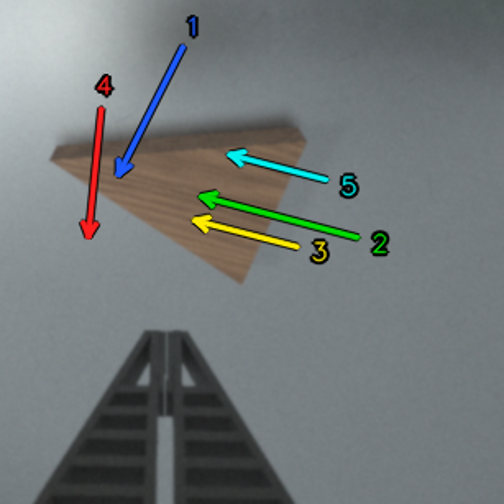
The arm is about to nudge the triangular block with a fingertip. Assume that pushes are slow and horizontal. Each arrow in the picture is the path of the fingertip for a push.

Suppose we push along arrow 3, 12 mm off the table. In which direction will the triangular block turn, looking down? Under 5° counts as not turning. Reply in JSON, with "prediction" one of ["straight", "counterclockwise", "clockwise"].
{"prediction": "clockwise"}

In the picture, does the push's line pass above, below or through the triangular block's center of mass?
Below it

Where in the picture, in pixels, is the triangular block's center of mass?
(199, 191)

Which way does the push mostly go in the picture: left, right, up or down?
left

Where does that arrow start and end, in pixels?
From (297, 246) to (194, 220)
